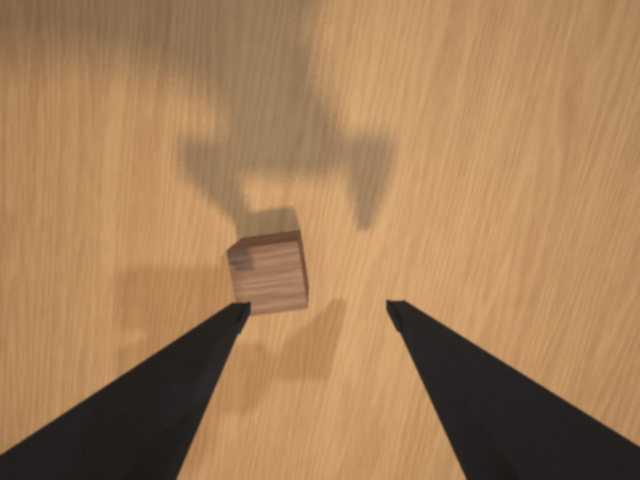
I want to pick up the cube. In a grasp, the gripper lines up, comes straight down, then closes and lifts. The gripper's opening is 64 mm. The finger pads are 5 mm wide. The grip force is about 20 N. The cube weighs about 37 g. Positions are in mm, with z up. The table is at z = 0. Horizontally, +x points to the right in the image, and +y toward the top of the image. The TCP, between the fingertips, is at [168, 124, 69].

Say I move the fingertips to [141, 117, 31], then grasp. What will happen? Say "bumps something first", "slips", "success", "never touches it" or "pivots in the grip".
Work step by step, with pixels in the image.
Open fingertips: [217, 294] and [327, 293]
Their height above the table: 31 mm
Way in: clear.
The fingers overlap it by 8 mm from their tips.
Width at the pads: 40 mm
Once gripped, the pads press on it about 5° from head-on.
Weight: about 37 g
Center of mass: [272, 270], 11 mm horizontally from the middle of where it's gripped
The pads can hold that.
Answer: success
